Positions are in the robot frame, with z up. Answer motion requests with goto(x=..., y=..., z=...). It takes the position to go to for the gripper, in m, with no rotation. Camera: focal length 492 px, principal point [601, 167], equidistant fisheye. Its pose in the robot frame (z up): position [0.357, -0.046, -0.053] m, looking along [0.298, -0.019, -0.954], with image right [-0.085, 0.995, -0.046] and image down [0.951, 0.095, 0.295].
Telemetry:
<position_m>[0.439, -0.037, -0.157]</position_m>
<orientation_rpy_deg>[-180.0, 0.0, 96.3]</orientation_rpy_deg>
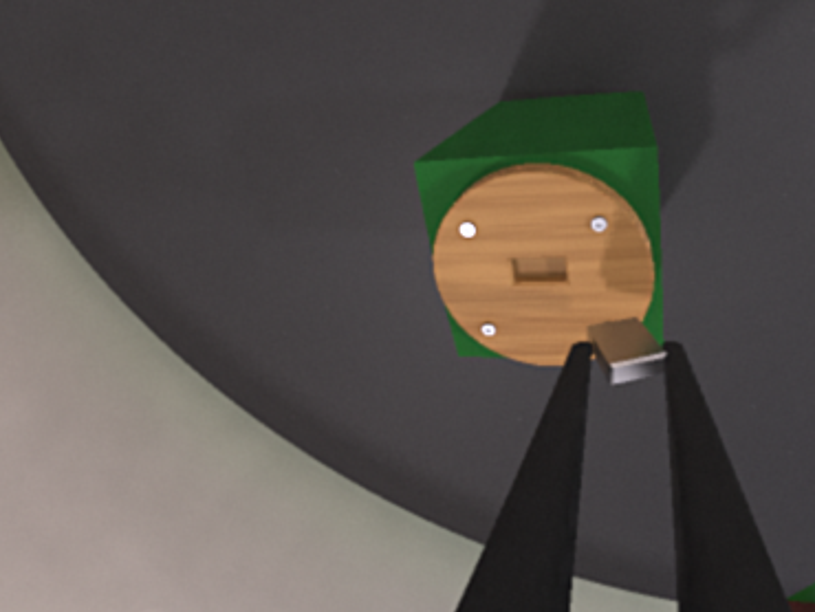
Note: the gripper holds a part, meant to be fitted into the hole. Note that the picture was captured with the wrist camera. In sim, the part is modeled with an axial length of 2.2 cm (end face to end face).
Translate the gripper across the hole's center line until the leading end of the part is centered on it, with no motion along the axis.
goto(x=0.430, y=-0.060, z=-0.157)

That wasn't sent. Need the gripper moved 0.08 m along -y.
goto(x=0.439, y=-0.117, z=-0.157)
